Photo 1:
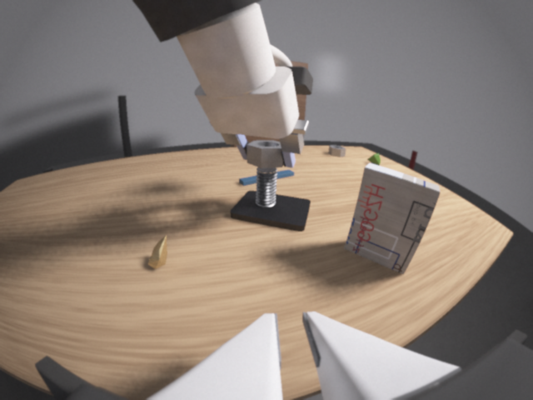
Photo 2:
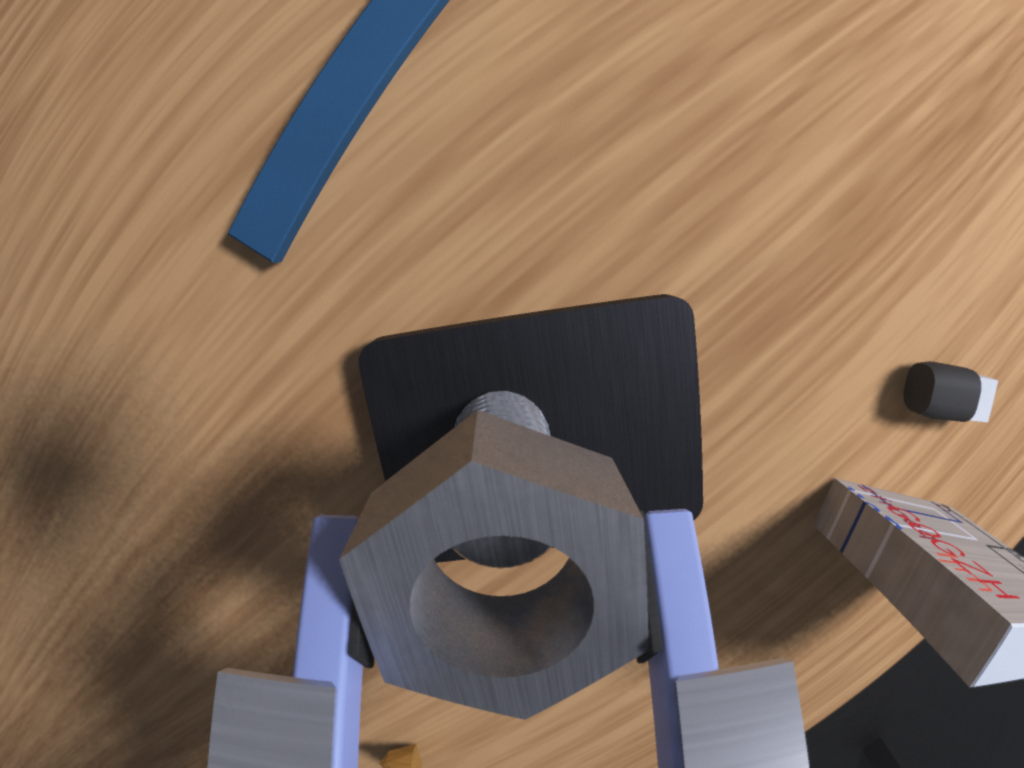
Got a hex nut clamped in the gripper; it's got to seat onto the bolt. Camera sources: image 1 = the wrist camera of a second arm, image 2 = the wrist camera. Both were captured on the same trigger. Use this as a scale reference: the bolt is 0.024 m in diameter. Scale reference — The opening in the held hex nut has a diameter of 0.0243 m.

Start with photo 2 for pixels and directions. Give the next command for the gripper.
It's lined up and straight, so guide it straight on.
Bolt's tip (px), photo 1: (266, 168)
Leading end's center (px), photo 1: (267, 162)
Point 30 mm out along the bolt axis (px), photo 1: (267, 141)
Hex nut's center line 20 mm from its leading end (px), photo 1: (267, 144)
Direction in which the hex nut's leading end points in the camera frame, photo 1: [-0.04, 0.89, 0.46]
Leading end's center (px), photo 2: (501, 537)
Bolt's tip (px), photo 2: (501, 516)
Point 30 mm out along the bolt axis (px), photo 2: (501, 624)
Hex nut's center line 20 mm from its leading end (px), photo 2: (502, 611)
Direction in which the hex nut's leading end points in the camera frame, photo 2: [-0.02, -0.25, 0.97]
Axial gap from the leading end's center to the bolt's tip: 7.3 mm
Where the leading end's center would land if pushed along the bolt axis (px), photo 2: (501, 516)
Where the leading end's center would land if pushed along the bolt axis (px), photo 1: (266, 168)
